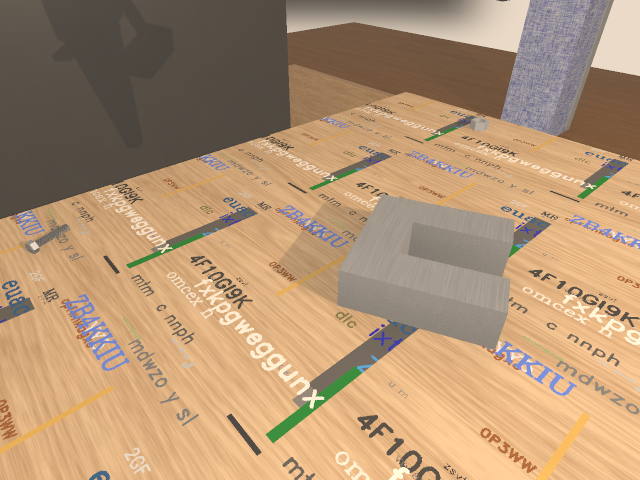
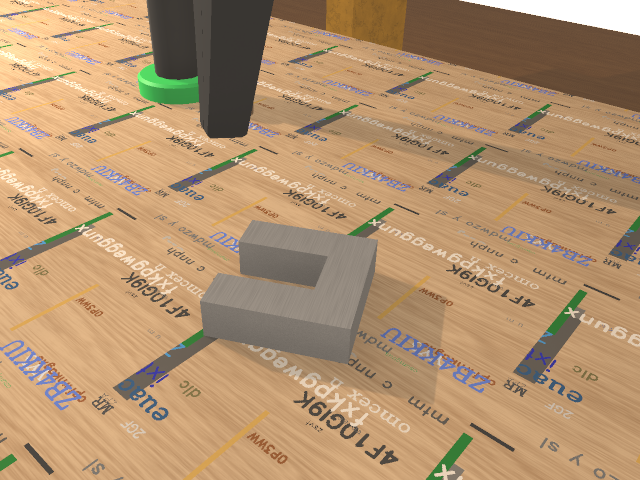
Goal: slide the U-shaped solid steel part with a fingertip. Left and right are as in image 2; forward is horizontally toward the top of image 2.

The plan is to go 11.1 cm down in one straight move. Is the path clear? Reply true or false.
true
